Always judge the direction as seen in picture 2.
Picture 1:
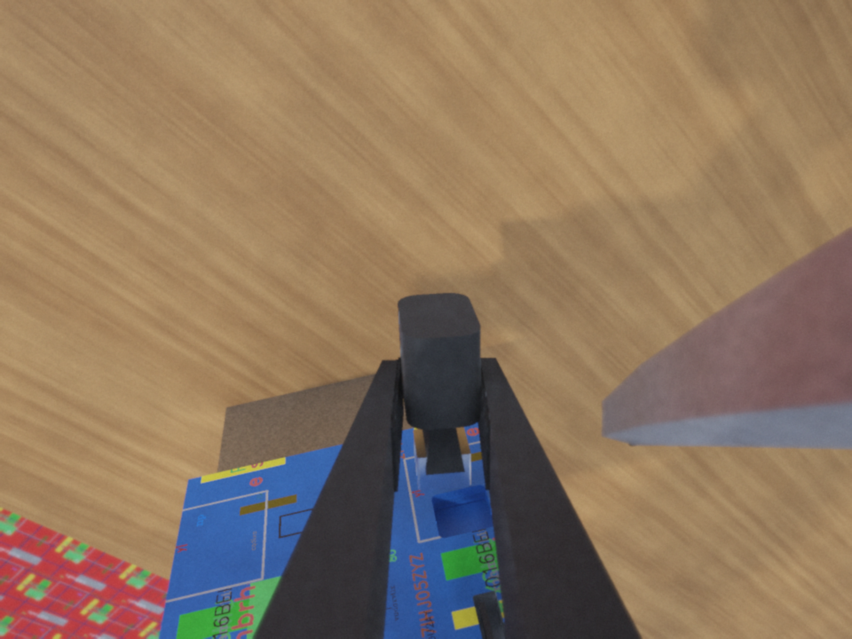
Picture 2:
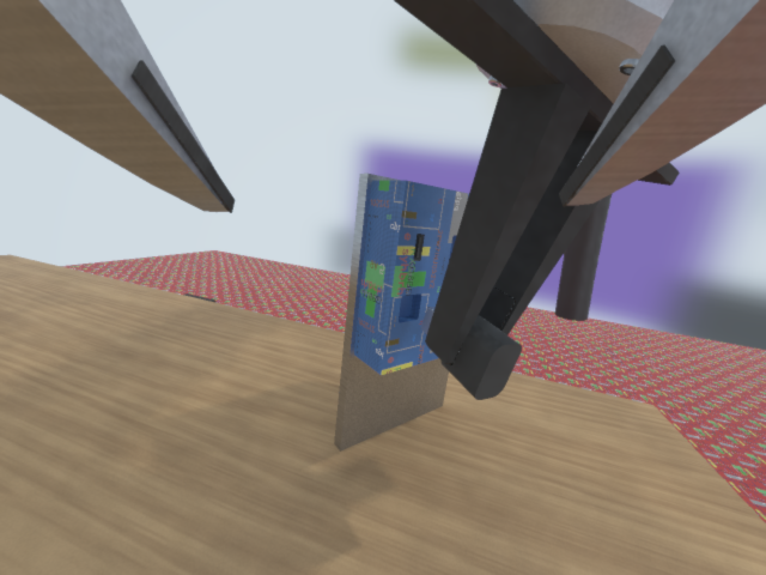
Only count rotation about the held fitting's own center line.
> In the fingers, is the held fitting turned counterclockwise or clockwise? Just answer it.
counterclockwise
